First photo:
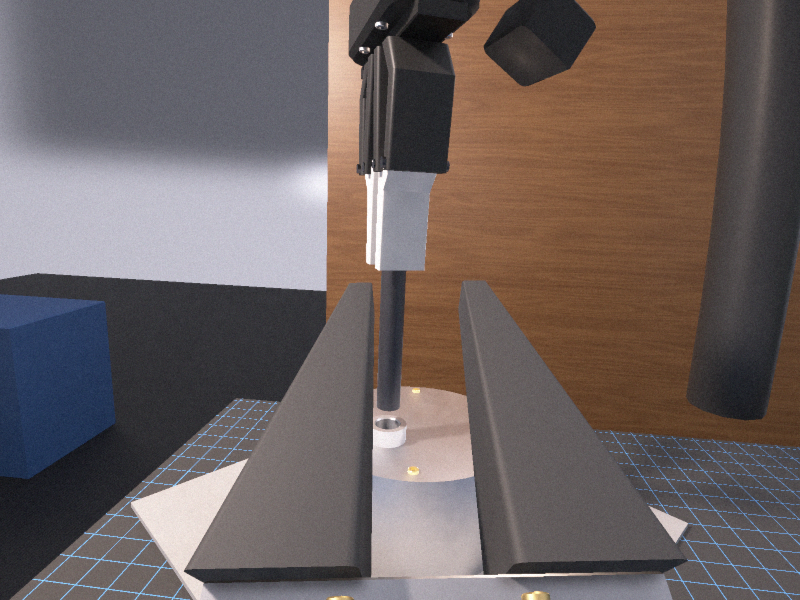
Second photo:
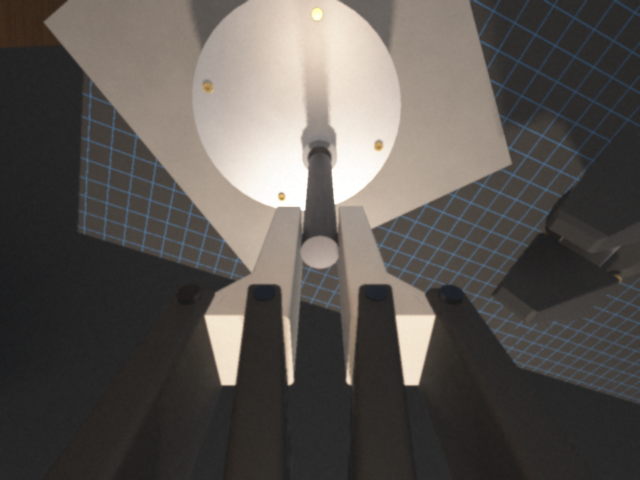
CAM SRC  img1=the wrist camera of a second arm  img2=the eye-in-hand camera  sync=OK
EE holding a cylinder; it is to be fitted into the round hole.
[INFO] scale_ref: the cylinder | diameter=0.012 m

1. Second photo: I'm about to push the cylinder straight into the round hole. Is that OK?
Yes. It's lined up and straight, so guide it straight in.
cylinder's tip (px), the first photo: (388, 406)
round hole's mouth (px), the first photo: (387, 423)
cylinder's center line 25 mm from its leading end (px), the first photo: (390, 359)
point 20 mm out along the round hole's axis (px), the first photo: (389, 386)
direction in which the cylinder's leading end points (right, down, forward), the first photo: [-0.04, 0.98, 0.20]
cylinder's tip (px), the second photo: (320, 164)
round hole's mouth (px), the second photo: (319, 158)
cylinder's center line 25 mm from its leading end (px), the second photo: (320, 182)
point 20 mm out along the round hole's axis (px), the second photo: (319, 170)
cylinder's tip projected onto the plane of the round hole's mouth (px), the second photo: (320, 158)
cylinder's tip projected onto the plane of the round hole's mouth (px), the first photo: (387, 423)
